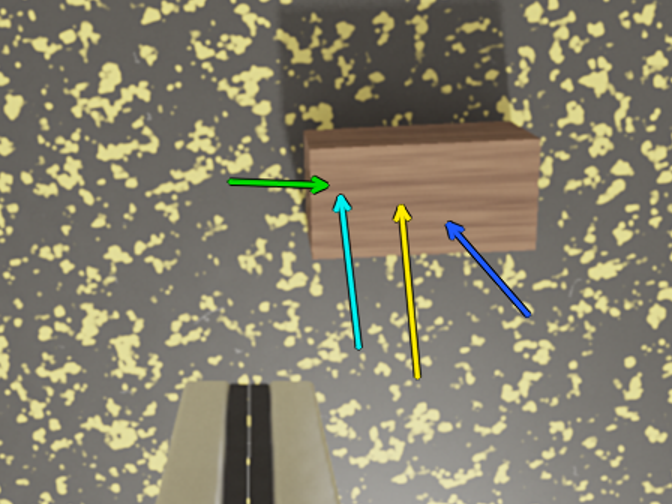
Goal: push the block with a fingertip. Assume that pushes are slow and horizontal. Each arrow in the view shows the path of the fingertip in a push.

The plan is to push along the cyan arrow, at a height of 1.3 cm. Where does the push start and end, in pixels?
From (358, 347) to (340, 197)

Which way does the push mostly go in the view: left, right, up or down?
up

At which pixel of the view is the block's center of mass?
(415, 187)

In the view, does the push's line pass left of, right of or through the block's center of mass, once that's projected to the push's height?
Left of it

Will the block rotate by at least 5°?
Yes
